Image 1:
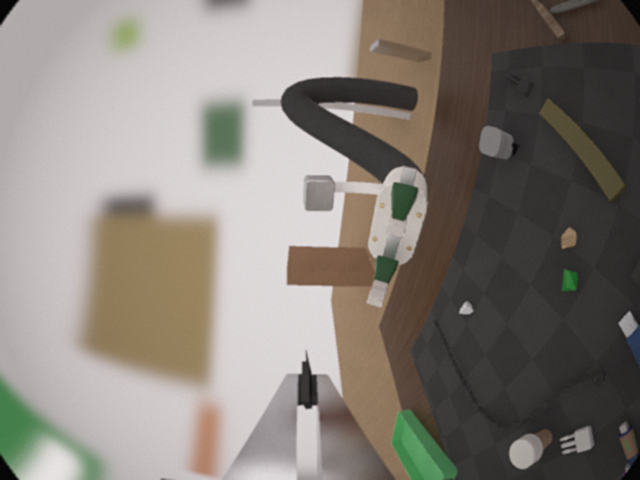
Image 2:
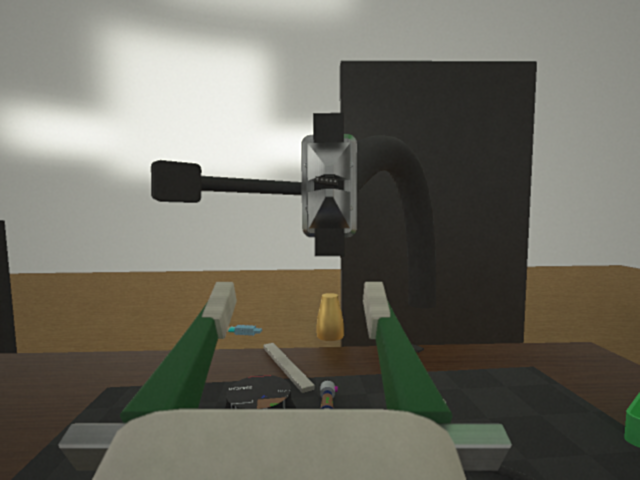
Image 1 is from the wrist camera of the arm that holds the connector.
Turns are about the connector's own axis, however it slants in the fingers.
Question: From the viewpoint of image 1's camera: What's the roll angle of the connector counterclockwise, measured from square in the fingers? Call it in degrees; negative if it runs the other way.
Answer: 8

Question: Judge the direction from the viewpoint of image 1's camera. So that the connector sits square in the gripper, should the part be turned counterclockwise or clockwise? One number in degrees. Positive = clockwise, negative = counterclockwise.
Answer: 8

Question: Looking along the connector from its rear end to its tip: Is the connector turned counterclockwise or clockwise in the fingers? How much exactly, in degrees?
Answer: Counterclockwise, 8 degrees

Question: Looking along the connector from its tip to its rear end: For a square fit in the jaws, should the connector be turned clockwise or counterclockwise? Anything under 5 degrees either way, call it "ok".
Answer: Counterclockwise
